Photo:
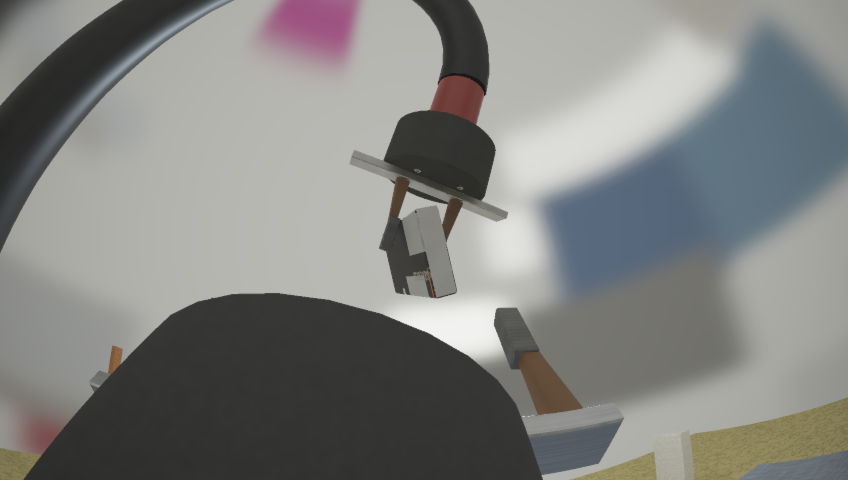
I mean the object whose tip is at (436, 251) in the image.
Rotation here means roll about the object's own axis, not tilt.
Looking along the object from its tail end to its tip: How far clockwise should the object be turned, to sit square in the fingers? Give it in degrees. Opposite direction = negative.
-31
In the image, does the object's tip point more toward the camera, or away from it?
toward
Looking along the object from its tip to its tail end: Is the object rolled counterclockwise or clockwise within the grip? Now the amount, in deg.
31° counterclockwise
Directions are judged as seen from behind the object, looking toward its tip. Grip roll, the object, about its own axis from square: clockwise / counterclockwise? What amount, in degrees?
31° clockwise
